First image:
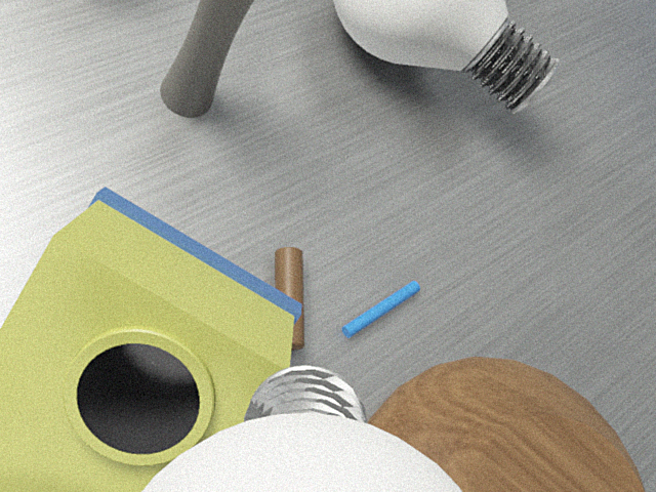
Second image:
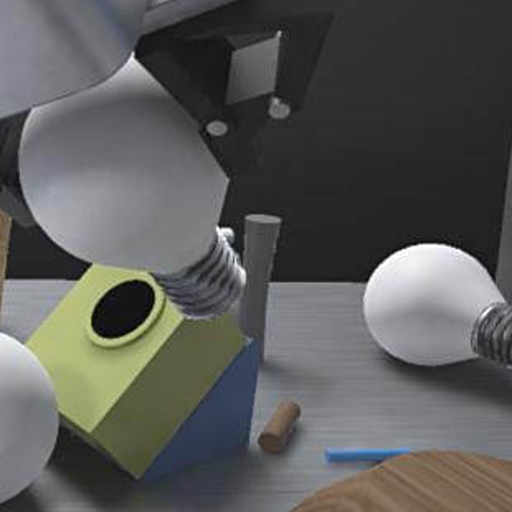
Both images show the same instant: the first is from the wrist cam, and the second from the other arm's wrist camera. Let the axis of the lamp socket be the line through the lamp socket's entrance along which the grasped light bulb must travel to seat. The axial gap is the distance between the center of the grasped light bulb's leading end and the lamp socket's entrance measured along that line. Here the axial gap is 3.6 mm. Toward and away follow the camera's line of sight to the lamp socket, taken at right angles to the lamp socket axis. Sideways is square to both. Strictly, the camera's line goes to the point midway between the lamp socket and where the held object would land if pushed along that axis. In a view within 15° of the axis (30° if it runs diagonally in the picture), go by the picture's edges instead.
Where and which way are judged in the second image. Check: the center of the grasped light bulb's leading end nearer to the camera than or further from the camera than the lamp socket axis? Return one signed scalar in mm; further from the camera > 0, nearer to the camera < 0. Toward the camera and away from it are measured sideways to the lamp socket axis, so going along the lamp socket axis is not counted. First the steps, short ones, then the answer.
The second image: leading end at [210, 291], lamp socket at [122, 308]
The first image: leading end at [305, 417], lamp socket at [138, 400]
Let g be the gap along the axis, d the offset away from the second image's camera, and s the offset to the right in the second image
s ≈ 27.6 mm
In the second image it looks -13.8 mm out along the axis: 0.76 g + 0.65 d - 0.04 s = -13.8
In the first image it looks 33.4 mm across the axis (right is positive): -0.9 d + 0.44 s = 33.4
Solving: g = 3.5 mm, d = -23.6 mm
=> -23.6

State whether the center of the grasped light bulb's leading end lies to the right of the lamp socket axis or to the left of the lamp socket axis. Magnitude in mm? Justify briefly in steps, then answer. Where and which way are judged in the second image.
Leading end at [210, 291], lamp socket at [122, 308]
Gap along the axis ≈ 3.6 mm
Pushed straight in, it lands at [215, 297]
Its miss has a component of 80.5 px to the right
Scale that way ≈ 2.92 px/mm
Offset = 80.5 / 2.92 = 27.6 mm
=> 27.6 mm right

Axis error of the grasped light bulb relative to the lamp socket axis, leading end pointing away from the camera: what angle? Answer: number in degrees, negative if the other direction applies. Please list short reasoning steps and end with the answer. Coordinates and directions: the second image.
If it were straight, the grasped light bulb would be seen about 47° from end-on
It's seen about 46° from end-on
Its back end leans 47 - 46 = 1° nearer to the camera, so its leading end points further from the camera
=> 1
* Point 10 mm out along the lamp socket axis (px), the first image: [127, 423]
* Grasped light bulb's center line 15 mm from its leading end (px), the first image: [305, 454]
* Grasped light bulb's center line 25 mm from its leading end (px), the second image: [177, 242]
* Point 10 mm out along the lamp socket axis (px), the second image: [108, 291]
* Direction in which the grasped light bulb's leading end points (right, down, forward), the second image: [0.52, 0.58, 0.62]
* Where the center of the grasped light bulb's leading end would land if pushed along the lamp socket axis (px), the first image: [306, 409]
